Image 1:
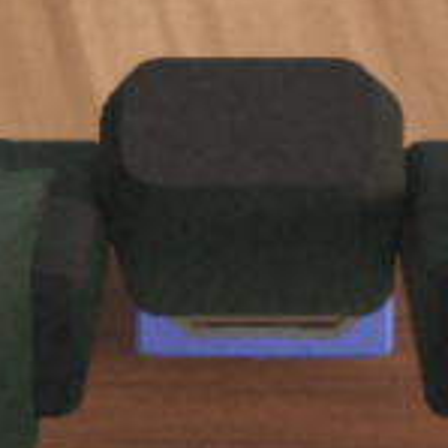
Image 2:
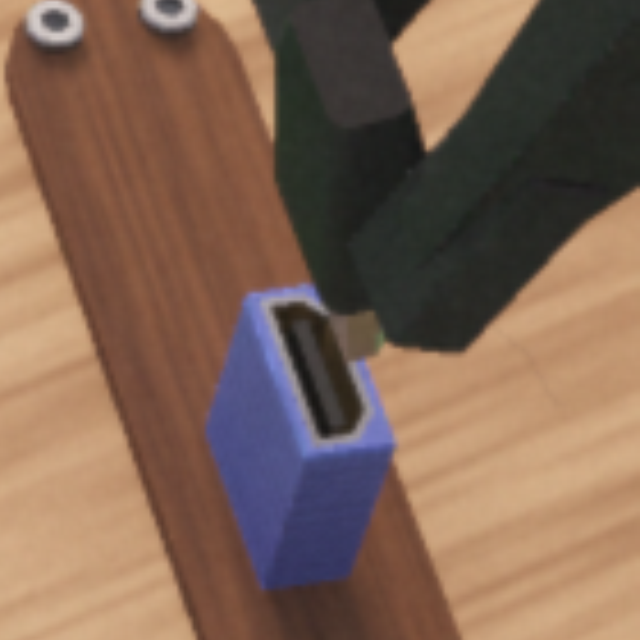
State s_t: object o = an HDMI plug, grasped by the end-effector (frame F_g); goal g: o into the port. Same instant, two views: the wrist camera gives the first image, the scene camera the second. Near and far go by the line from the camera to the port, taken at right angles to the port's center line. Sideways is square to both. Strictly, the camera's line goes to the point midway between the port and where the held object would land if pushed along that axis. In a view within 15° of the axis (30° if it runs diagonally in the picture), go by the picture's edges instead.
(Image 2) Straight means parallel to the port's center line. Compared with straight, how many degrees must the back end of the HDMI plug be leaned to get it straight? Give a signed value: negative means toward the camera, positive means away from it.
+7°
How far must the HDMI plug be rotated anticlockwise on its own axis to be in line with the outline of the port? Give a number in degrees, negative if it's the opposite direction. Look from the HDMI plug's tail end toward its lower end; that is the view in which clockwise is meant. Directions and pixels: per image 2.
0
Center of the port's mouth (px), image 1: [264, 293]
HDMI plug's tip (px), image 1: [263, 286]
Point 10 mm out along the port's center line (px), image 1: [263, 286]
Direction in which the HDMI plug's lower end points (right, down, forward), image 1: [0.02, 0.40, 0.92]
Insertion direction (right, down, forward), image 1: [0.01, 0.21, 0.98]
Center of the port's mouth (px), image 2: [321, 368]
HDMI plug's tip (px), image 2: [346, 291]
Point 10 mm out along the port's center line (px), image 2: [343, 299]
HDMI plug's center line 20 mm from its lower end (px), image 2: [349, 159]
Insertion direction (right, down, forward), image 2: [-0.03, 0.57, 0.82]
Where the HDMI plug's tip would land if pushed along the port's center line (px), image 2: [321, 368]
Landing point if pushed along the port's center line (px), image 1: [264, 293]
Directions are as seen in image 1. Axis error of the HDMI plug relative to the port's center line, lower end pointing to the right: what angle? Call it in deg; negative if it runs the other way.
1
